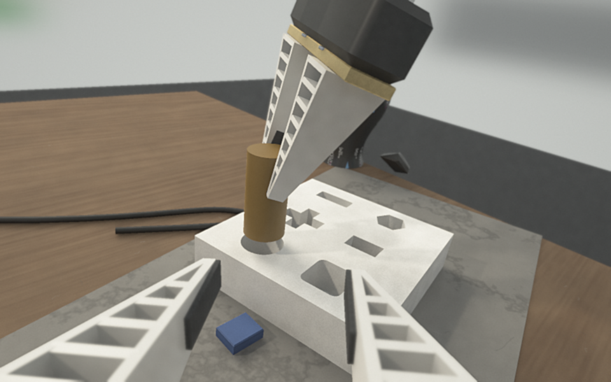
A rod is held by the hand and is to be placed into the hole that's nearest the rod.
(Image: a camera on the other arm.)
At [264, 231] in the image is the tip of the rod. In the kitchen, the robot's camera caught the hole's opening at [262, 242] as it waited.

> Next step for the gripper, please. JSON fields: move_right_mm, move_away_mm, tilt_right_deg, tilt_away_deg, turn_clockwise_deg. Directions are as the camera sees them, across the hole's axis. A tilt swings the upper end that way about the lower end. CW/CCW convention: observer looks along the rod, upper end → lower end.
{"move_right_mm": -0.4, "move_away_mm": 2.0, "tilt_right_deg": 1, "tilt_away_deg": -1, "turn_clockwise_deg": 0}
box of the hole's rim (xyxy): [240, 230, 283, 254]
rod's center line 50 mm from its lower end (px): [269, 156]
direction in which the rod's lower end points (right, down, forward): [-0.10, 0.91, 0.40]
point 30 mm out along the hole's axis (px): [266, 201]
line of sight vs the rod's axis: 59°
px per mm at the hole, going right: 1.5
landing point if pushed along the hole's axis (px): [262, 243]
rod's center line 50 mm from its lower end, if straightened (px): [270, 157]
